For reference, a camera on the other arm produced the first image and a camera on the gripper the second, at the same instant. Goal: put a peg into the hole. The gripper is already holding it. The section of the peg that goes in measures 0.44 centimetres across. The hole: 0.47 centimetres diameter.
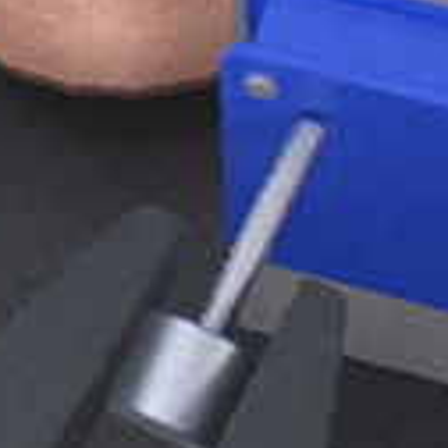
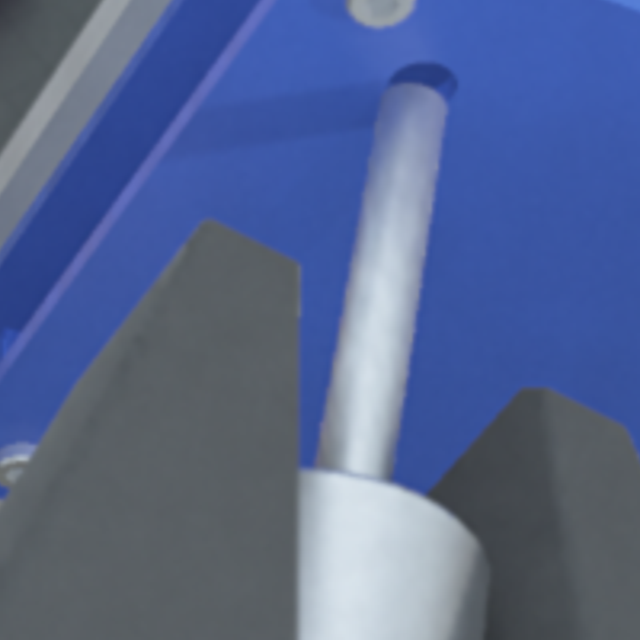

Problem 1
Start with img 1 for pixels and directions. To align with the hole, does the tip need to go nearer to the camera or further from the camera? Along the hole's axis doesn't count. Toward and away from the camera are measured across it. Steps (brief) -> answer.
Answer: Img 1: tip at (311, 127), hole at (313, 118)
Img 2: tip at (413, 105), hole at (421, 86)
Let g be the gap along the axis, d the offset away from img 1's camera, and s the offset to the right in img 1
s ≈ 0.1 mm
In img 1 it looks 1.1 mm out along the axis: 0.9 g + 0.44 d = 1.1
In img 2 it looks -0.7 mm across the axis (right is positive): -0.65 d + 0.76 s = -0.7
Solving: g = 0.6 mm, d = 1.2 mm
Answer: Nearer
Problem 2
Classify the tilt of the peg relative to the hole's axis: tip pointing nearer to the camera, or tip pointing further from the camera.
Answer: Nearer
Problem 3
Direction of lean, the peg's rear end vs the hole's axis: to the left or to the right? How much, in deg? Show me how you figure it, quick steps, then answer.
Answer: Tip at (311, 127)
30 mm back along its center line: (209, 333)
If it were straight, that would be at (246, 338)
The difference has a component of 37.8 px to the left
At about 7.98 px/mm, that's 37.8 / 7.98 = 4.7 mm
Its rear end leans asin(4.7 / 30) = 9° that way, so its tip points to the right
Answer: 9° left
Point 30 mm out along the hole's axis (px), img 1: (248, 330)
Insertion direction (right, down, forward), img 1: [0.29, -0.92, 0.28]
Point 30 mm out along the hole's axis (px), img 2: (474, 506)
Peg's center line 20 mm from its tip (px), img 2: (369, 373)
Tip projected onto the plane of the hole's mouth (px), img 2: (412, 98)
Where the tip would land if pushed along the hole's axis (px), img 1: (313, 123)
